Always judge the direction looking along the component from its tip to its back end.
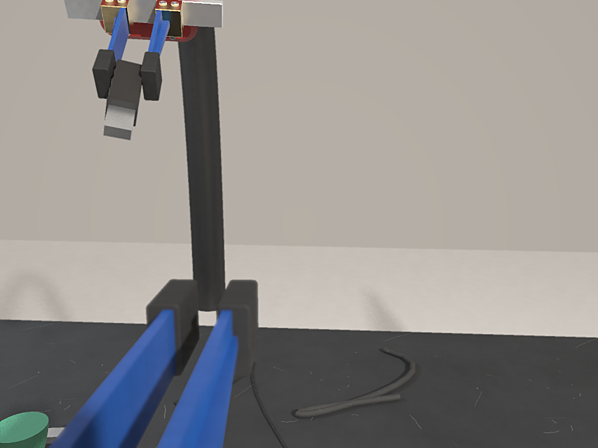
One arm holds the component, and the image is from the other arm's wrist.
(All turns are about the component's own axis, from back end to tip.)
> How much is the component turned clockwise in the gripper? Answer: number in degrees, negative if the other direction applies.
13.3

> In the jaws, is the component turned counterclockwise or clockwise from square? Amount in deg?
Clockwise, 13.3 degrees
